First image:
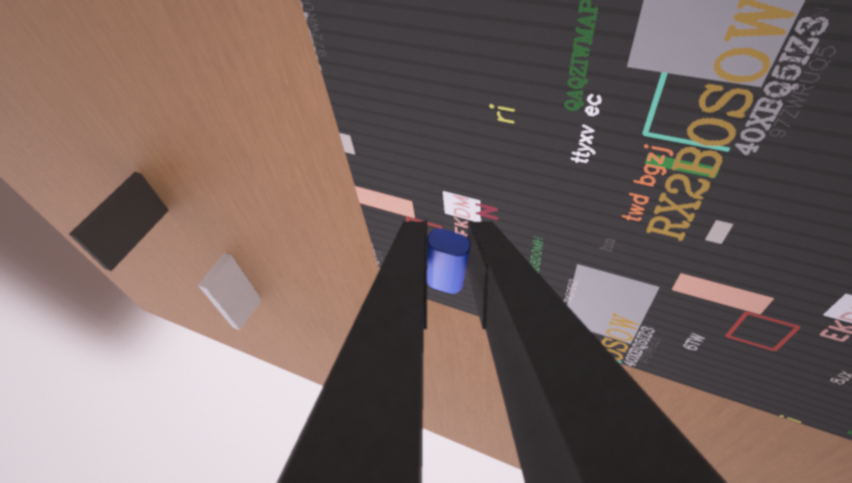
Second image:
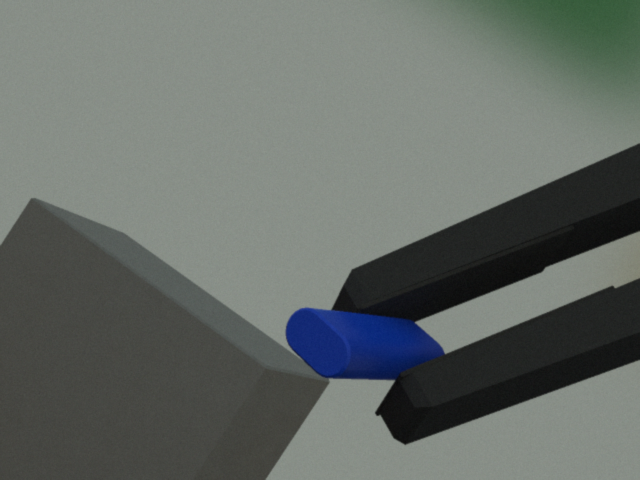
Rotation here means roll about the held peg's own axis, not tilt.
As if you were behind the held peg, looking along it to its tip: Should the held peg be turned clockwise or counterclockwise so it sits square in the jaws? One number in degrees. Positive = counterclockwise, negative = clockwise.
18

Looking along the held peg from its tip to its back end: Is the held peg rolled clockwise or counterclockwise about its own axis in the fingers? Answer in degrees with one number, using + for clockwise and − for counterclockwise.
-18
